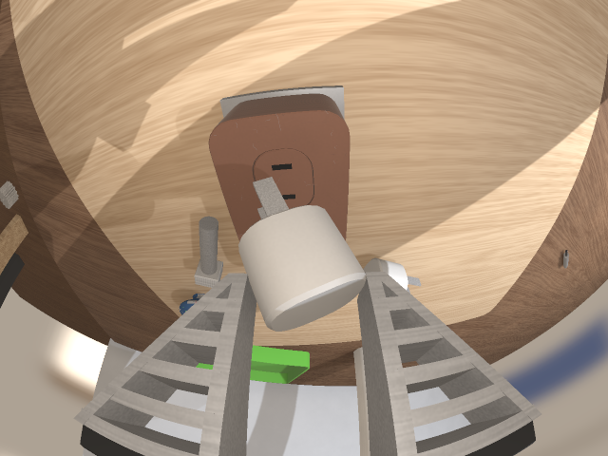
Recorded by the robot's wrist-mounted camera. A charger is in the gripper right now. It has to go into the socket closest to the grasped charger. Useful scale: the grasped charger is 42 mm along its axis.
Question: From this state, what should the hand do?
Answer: Swing the charger's tail end 26° left and 6° toward the camera, pivoting on its tip. Roll it 4° counterclockwise, as seen from its tail end. Shift the charger 6.1 mm right and 1.4 mm toward the camera. Then guide it straight in.
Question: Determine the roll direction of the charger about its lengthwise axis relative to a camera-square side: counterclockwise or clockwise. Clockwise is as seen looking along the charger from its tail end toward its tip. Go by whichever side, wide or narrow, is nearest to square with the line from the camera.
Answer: clockwise
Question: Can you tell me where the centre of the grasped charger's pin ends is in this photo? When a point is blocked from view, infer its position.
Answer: (264, 194)
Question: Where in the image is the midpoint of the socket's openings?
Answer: (284, 182)
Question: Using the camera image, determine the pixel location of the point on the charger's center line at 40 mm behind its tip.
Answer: (316, 302)
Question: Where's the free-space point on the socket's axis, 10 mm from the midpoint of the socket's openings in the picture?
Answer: (282, 199)
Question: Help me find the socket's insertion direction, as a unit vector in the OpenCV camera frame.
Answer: [0.00, -0.68, 0.73]
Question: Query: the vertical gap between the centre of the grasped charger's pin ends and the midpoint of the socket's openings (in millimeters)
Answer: 7.0 mm
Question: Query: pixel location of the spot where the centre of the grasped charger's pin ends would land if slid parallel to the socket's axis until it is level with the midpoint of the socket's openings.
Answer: (266, 183)
